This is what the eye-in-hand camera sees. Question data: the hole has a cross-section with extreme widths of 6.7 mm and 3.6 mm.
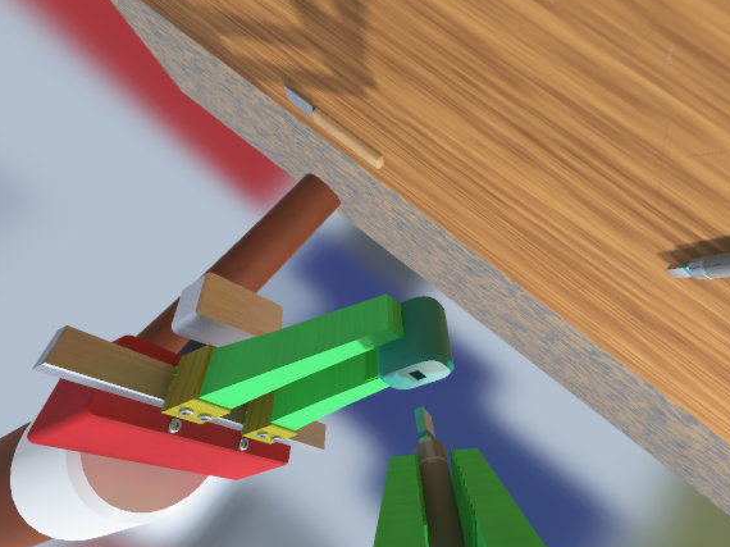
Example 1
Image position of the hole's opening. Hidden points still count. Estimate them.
(417, 375)

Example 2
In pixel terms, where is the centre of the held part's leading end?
(422, 412)

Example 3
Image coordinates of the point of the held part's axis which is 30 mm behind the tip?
(441, 512)

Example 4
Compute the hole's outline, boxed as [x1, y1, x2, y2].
[408, 370, 426, 380]

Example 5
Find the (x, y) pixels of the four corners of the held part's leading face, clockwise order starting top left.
(414, 410), (422, 405), (430, 415), (423, 419)

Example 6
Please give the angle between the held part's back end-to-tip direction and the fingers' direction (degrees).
32.8°

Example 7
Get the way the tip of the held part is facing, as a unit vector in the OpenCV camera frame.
[-0.17, -0.49, 0.85]

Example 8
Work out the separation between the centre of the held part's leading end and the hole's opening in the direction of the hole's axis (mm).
10 mm

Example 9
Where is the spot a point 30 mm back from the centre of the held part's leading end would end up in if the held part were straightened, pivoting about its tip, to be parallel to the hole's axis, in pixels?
(433, 523)

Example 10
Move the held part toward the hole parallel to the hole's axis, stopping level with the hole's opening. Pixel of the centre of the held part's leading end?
(419, 382)

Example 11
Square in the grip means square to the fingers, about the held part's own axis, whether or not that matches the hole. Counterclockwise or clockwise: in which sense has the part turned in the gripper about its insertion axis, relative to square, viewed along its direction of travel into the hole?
Counterclockwise

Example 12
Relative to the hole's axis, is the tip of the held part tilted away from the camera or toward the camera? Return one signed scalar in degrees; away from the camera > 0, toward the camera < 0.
15.9

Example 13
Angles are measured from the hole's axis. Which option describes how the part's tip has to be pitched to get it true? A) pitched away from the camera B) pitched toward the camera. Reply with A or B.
B

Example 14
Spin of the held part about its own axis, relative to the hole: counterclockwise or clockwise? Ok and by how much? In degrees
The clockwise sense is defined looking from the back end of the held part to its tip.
Can't tell exactly from this view: somewhere between 30.0° clockwise and 2.0° counterclockwise. A closer look or another angle would help.

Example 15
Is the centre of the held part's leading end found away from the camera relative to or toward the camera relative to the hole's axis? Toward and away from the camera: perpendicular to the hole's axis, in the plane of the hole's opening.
Away

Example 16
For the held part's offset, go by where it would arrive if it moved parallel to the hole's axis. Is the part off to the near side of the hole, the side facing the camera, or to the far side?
far
